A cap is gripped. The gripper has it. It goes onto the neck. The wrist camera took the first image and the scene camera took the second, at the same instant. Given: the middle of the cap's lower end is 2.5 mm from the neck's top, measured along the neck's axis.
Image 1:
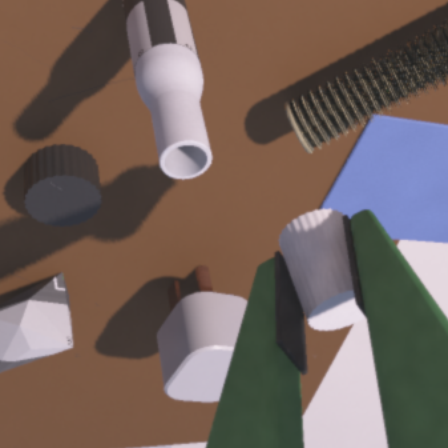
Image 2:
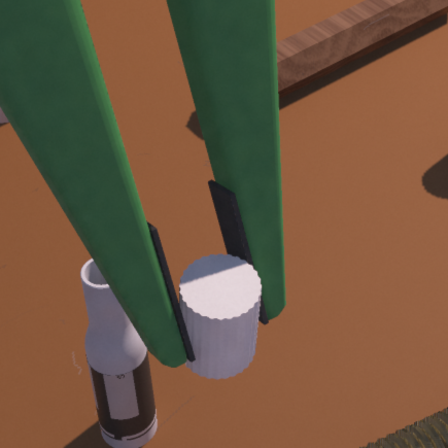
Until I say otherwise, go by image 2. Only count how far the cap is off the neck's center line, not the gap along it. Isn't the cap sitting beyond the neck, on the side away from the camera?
No

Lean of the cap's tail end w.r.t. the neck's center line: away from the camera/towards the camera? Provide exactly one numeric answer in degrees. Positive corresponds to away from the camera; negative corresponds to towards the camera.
-5.9

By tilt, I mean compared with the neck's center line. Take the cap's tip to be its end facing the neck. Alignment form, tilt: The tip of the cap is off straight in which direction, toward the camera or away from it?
The tip is off straight by 5.9° away from the camera.

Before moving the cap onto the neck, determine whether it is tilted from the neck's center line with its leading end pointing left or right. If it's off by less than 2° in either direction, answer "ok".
Left

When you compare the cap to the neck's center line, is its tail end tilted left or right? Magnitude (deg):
4.0° right
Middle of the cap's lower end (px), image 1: [312, 231]
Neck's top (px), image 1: [186, 161]
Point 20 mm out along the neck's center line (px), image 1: [201, 239]
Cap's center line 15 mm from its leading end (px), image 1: [335, 287]
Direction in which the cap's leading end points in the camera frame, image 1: [-0.29, -0.80, 0.53]
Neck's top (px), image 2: [103, 271]
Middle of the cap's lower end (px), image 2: [217, 346]
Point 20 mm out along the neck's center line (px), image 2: [92, 206]
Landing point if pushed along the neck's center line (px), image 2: [217, 354]
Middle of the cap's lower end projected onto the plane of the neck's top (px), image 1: [310, 223]

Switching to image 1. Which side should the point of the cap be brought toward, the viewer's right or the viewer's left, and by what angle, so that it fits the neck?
The viewer's right, 3.9°

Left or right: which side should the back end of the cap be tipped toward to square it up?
Left
